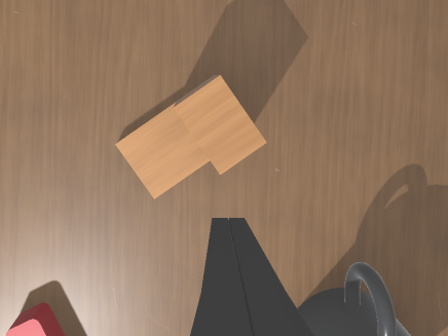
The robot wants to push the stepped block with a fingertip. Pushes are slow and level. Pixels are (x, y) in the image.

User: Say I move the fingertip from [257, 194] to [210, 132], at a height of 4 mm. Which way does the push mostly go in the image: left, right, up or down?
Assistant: up

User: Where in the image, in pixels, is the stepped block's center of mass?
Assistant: [204, 126]

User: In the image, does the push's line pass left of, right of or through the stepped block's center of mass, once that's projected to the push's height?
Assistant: Through it

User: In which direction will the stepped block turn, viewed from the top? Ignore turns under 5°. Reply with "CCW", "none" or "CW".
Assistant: none
